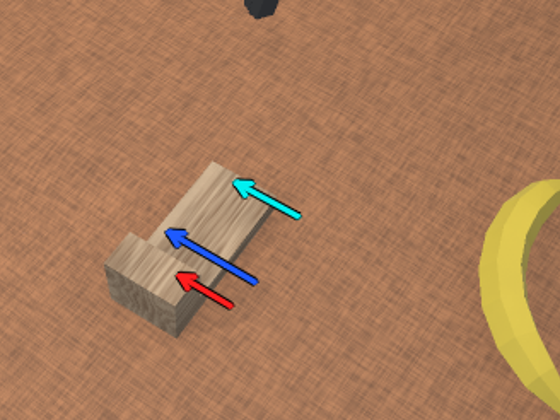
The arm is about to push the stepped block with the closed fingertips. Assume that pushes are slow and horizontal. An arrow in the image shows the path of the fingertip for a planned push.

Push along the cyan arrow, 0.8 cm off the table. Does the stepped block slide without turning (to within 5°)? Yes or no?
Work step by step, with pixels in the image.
The push goes from [298, 216] to [236, 183].
In the image, it goes mostly left.
The center of mass is at [182, 257]. Projected to the push's height, it's at [182, 262].
The push's line passes above the center of mass.
Pushing left, above the center of mass, turns it counterclockwise.
Answer: No
